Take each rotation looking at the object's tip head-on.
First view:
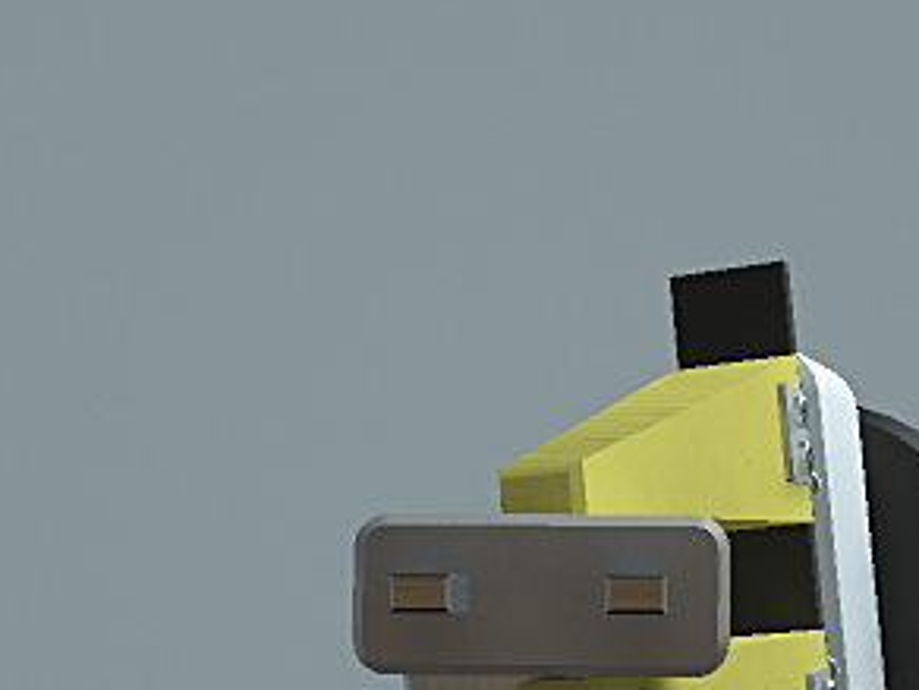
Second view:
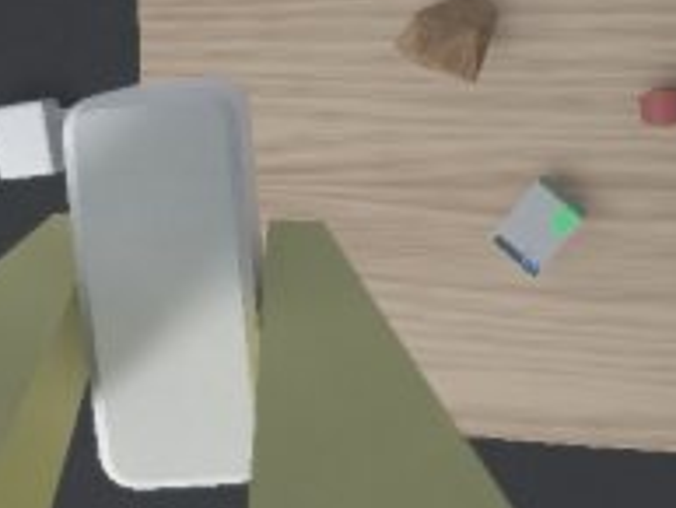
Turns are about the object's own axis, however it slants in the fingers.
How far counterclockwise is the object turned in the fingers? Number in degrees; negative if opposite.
-6
